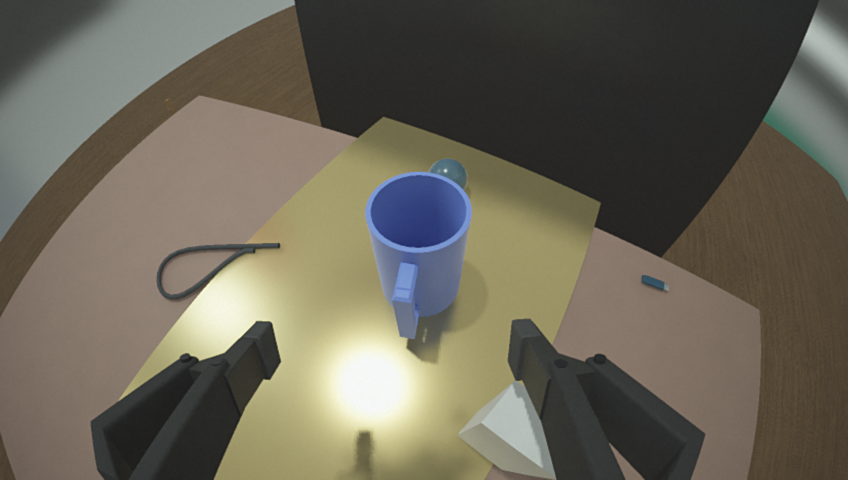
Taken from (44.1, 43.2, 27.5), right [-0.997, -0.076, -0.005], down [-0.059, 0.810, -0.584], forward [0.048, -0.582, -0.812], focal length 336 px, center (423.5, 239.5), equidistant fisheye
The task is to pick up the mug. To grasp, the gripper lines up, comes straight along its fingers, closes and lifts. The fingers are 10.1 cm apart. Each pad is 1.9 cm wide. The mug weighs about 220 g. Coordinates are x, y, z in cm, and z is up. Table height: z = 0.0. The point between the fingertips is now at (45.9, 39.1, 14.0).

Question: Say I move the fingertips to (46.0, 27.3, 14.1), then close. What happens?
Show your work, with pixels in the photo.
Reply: Open fingertips: (334, 159) and (494, 155)
Their height above the table: 14.1 cm
Way in: clear.
Between the pads: nothing. They close 4.1 cm to the side of it.
Answer: The fingers miss it, and close on air.
